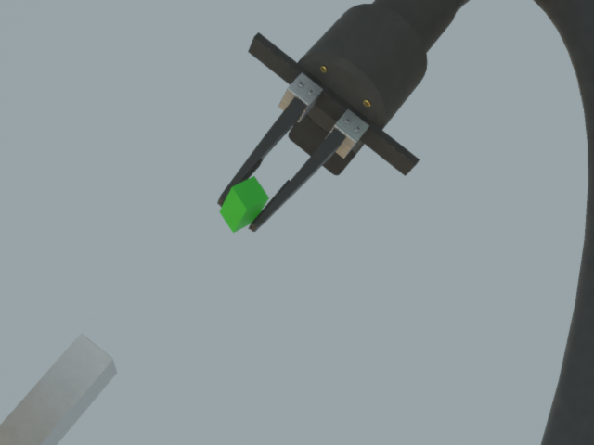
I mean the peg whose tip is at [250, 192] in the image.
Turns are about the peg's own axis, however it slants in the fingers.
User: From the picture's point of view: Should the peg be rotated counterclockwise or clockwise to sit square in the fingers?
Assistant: Counterclockwise
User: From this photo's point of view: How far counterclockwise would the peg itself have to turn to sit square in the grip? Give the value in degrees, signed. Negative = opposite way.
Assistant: 20
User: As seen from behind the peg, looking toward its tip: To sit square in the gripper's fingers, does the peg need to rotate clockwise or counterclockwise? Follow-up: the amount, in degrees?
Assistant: Clockwise, 20°
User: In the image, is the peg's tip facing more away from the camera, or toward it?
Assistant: Toward
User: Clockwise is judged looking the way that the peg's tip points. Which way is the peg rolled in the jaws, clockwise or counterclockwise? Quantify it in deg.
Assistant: Counterclockwise, 20°
